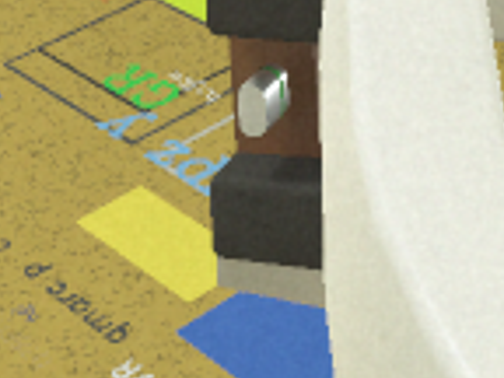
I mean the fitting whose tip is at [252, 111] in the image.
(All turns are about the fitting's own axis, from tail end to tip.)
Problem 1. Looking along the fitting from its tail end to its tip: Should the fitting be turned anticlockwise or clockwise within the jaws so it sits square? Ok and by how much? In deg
Anticlockwise, 3°
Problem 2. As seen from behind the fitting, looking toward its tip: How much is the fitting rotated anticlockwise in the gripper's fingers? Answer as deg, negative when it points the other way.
-3
